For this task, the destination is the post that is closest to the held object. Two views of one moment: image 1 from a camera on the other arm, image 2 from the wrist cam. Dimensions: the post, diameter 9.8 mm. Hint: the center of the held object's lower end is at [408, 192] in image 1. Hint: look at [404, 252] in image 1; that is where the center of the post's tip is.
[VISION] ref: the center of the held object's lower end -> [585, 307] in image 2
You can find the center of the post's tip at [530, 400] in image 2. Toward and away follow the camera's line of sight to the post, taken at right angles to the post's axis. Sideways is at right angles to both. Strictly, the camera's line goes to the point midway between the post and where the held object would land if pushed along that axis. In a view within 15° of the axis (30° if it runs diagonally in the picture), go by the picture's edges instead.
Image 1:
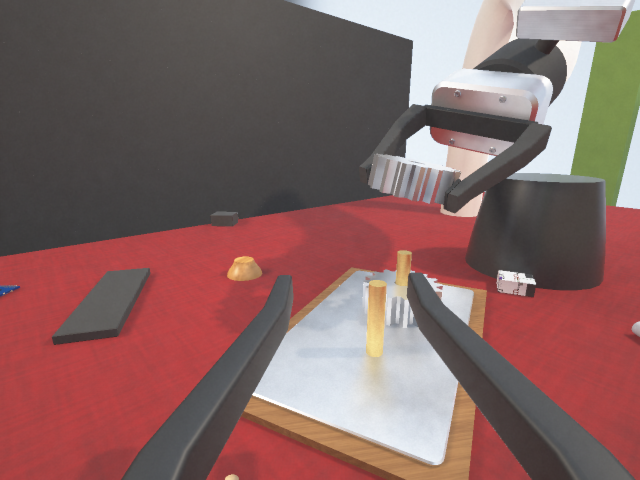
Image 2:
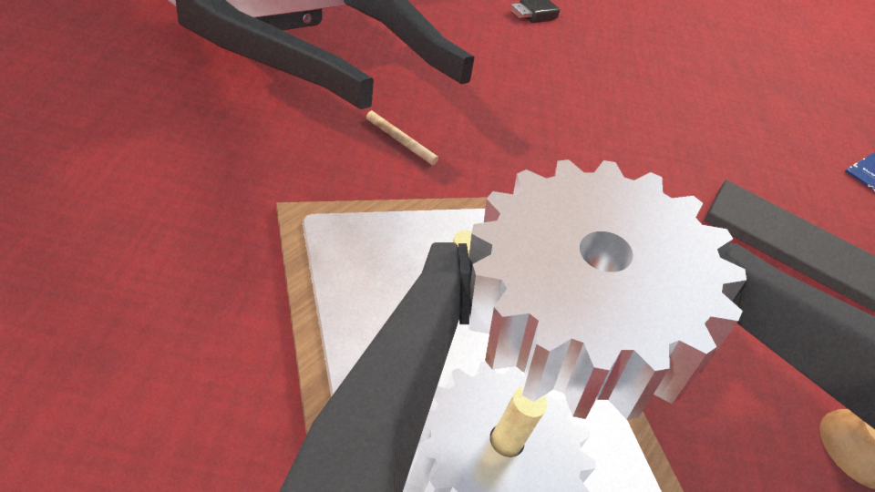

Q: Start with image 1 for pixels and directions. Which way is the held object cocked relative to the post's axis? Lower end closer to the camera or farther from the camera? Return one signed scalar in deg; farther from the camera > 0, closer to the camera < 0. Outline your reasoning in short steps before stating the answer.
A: If it were straight, the held object would be seen about 82° from end-on
It's seen about 81° from end-on
Its upper end leans 82 - 81 = 1° closer to the camera, so its lower end points farther from the camera
Answer: 1
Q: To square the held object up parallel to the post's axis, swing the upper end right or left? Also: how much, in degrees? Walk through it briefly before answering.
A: Lower end at [408, 192]
20 mm back along its center line: [416, 162]
If it were straight, that would be at [411, 162]
The difference has a component of 5.8 px right
At about 1.59 px/mm, that's 5.8 / 1.59 = 3.6 mm
Its upper end leans asin(3.6 / 20) = 10° that way, so its lower end points left
Answer: 10° left
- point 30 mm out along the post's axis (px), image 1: [407, 210]
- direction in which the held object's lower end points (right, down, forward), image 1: [-0.17, 0.93, 0.33]
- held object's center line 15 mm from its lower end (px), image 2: [600, 266]
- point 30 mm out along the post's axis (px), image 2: [567, 337]
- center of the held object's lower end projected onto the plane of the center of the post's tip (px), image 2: [530, 400]
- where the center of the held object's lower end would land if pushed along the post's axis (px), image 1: [404, 252]
